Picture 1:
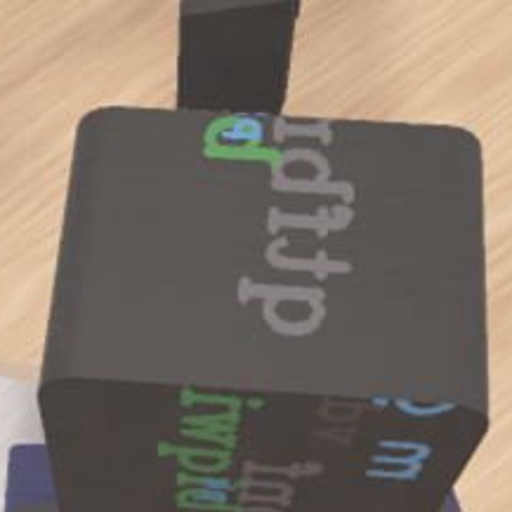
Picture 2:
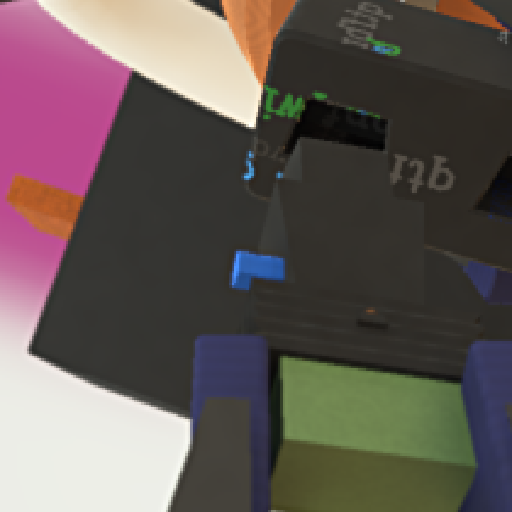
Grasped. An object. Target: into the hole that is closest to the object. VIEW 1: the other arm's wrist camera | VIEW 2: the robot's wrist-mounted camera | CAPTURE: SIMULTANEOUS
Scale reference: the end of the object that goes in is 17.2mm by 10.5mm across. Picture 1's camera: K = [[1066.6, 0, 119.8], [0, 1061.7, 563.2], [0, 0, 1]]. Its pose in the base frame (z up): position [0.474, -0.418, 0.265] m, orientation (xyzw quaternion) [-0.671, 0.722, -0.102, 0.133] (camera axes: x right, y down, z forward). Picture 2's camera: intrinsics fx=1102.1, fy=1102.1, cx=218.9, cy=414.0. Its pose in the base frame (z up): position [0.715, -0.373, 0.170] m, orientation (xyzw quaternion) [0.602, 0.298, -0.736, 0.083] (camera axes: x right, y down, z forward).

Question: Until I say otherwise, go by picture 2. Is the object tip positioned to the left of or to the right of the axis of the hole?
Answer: Right
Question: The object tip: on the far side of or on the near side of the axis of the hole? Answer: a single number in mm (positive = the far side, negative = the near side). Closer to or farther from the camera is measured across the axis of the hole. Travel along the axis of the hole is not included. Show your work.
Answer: Picture 2: leading end at [334, 172], hole at [338, 140]
Picture 1: leading end at [230, 83], hole at [262, 230]
Let g be the gap along the axis, d the offset away from picture 2's camera, and s the offset to the right in picture 2
s ≈ 1.2 mm
In picture 2 it looks 4.7 mm out along the axis: 0.45 g + 0.89 d - 0.01 s = 4.7
In picture 1 it looks 13.4 mm out along the axis: 0.78 g + 0.03 d - 0.63 s = 13.4
Solving: g = 18.3 mm, d = -4.0 mm
=> -4.0
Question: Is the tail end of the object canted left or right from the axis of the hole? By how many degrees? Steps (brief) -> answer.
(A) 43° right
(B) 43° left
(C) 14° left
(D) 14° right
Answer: Leading end at [334, 172]
50 mm back along its center line: [357, 390]
If it were straight, that would be at [258, 363]
The difference has a component of 101.8 px right
At about 8.36 px/mm, that's 101.8 / 8.36 = 12.2 mm
Its tail end leans asin(12.2 / 50) = 14° that way, so its leading end points left
=> D
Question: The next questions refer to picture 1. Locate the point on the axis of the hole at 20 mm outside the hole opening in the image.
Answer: [273, 58]
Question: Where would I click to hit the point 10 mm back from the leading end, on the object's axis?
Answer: [236, 29]
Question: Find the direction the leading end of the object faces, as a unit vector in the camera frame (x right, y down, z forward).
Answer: [-0.12, 0.81, -0.57]
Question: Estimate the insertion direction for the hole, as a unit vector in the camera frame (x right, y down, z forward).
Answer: [-0.10, 0.93, -0.36]
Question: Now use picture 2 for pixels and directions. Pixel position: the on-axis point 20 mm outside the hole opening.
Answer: [315, 196]
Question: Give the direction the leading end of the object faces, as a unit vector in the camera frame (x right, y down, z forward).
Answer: [0.02, -0.68, 0.73]
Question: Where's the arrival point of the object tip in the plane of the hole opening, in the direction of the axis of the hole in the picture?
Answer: [354, 122]
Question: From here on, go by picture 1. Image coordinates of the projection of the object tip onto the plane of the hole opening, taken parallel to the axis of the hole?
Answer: [217, 239]
